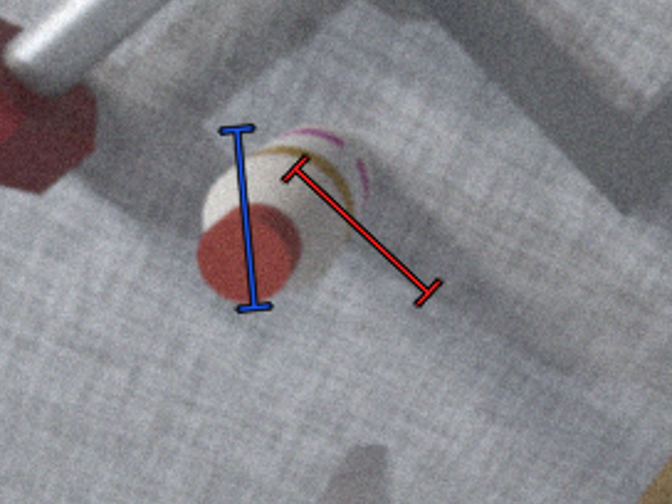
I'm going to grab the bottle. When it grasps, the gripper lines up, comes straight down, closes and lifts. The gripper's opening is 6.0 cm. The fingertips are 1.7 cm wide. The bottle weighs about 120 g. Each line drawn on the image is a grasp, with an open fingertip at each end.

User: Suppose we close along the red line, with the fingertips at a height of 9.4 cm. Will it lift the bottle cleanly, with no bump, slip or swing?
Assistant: No.
